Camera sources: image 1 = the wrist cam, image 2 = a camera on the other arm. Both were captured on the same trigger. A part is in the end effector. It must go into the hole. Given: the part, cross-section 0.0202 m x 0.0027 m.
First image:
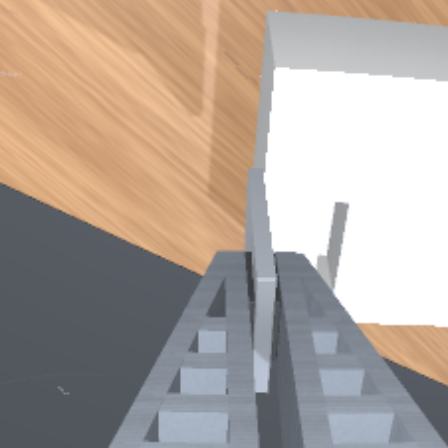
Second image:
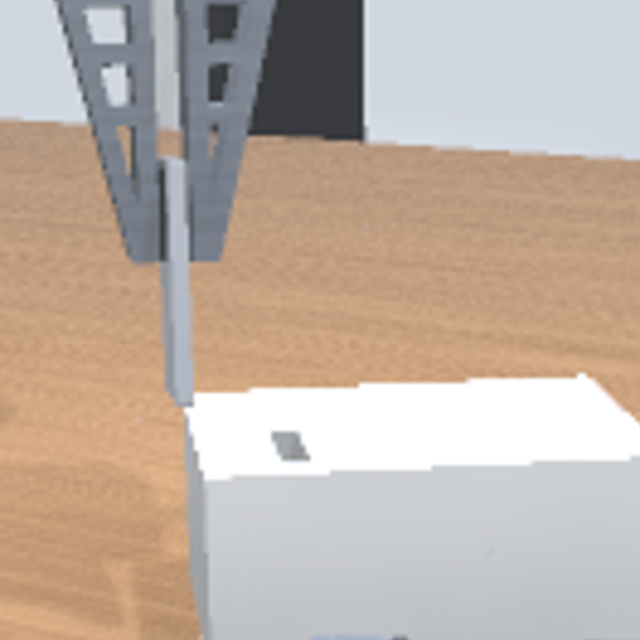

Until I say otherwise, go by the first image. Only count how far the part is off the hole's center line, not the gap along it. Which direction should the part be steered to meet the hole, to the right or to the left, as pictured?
It should be steered to the right.

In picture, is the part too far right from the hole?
No

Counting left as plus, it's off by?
13.6 mm

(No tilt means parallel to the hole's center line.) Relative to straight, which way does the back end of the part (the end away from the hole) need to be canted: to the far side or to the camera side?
Far side

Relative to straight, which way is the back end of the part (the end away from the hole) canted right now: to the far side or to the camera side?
Camera side

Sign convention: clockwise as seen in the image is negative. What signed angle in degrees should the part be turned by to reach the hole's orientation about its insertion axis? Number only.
-2

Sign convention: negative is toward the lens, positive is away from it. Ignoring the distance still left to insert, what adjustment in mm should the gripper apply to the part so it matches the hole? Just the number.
13.3

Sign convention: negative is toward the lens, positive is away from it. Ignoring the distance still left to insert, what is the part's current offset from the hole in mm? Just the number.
-13.3
